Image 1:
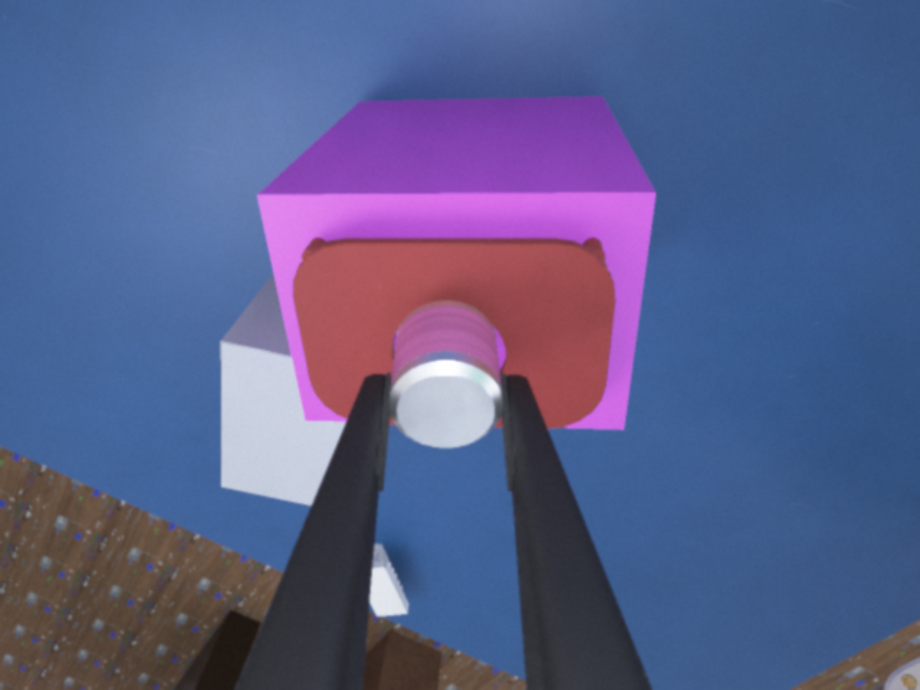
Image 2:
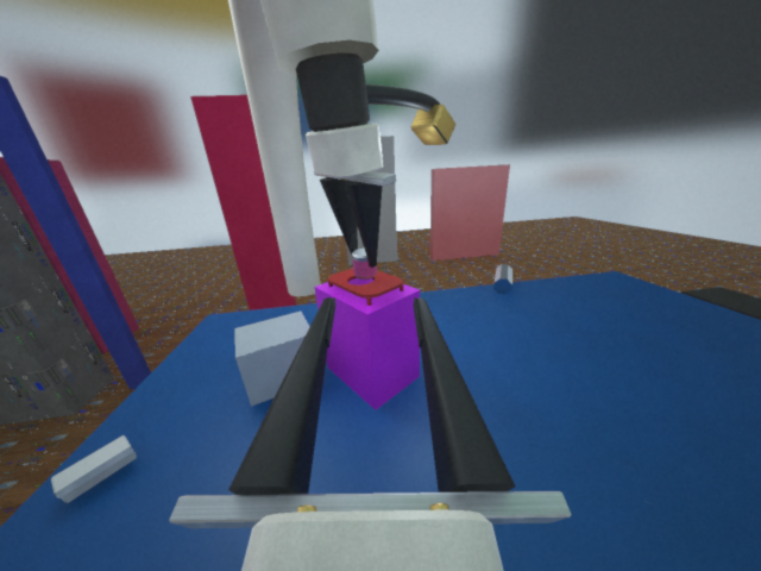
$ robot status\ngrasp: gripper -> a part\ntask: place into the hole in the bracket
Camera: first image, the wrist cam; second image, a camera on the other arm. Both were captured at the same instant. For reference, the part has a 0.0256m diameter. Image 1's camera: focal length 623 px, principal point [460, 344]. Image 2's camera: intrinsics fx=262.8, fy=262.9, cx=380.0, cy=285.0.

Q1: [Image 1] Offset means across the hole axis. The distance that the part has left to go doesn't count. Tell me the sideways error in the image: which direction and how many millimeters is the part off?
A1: Left, 1.3 mm
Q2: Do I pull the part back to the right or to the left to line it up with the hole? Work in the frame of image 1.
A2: right
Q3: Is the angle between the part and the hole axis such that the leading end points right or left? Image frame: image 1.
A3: left
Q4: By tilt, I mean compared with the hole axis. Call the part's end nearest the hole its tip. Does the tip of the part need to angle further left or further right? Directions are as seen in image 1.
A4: Further right
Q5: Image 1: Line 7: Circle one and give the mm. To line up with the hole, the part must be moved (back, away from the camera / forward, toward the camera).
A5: Back, away from the camera, 6.9 mm
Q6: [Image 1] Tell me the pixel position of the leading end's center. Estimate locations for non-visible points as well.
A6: [446, 338]
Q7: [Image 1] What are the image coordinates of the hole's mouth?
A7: [448, 355]
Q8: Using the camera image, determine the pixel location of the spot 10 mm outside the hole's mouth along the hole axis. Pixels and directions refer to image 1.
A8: [444, 377]
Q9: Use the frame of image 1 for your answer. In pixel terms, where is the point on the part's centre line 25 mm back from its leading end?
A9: [445, 402]
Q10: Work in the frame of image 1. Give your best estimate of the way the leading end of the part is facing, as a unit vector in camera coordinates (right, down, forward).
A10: [-0.02, -0.58, 0.81]
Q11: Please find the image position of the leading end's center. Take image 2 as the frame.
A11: [365, 275]
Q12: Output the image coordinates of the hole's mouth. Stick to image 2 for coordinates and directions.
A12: [360, 279]
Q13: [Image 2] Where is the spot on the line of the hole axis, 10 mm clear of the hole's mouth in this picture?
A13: [360, 271]
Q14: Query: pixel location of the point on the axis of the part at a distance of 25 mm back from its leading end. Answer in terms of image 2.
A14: [364, 254]
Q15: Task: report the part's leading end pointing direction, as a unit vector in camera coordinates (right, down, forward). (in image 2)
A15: [0.03, 0.87, 0.49]
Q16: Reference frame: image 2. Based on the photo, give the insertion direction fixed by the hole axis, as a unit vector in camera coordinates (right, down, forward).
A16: [0.05, 0.92, 0.38]
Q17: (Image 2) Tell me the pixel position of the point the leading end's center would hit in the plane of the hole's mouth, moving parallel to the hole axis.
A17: [365, 277]
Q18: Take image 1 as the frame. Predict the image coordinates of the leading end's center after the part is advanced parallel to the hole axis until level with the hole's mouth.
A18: [447, 333]
